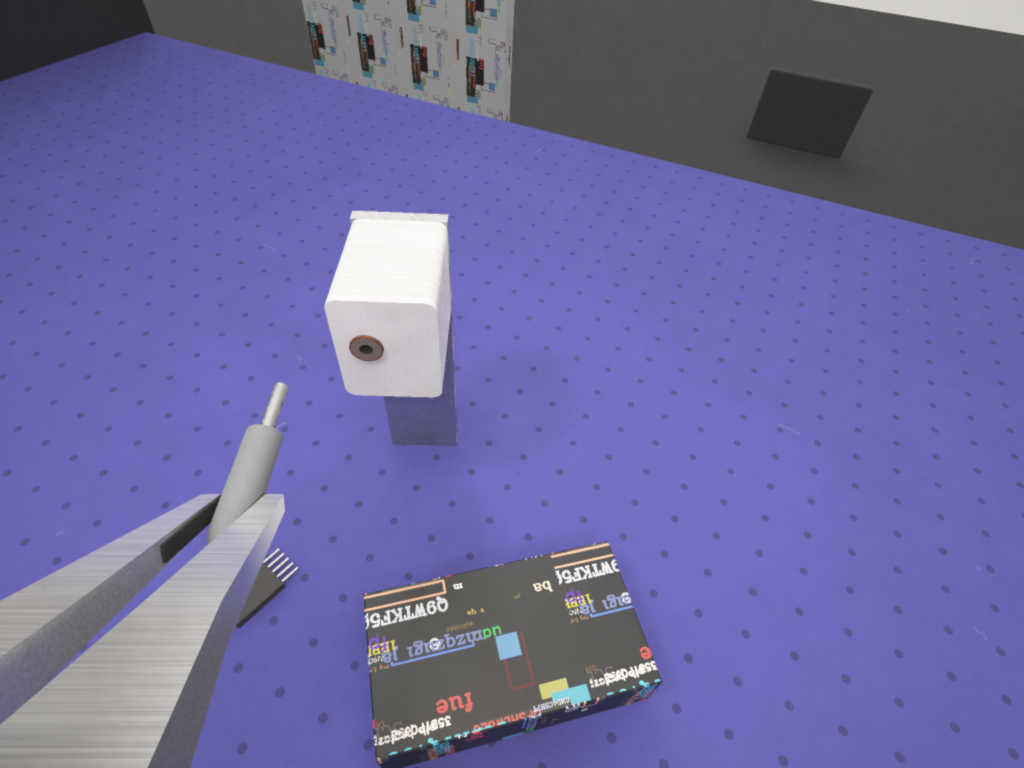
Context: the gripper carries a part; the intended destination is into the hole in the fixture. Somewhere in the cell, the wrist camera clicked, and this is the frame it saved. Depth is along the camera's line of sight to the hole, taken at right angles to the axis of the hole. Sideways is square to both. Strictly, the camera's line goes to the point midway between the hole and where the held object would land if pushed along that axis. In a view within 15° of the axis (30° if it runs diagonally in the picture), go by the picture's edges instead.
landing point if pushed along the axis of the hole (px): x=302, y=328
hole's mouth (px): x=366, y=349
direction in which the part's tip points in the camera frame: [0.00, -0.75, 0.66]
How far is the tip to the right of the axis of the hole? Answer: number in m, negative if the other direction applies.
-0.021
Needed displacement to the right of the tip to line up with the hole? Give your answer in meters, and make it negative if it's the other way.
0.021
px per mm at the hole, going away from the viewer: 2.0
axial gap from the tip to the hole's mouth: 0.025 m
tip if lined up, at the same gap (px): x=352, y=406
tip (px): x=282, y=385
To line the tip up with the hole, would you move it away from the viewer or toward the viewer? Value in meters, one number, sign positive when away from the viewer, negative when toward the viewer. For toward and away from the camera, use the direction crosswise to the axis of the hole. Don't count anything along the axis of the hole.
0.001
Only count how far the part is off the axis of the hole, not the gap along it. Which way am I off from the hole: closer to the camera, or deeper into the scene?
Closer to the camera.
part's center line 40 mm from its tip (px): x=239, y=506
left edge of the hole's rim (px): x=359, y=347
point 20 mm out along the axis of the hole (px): x=355, y=394
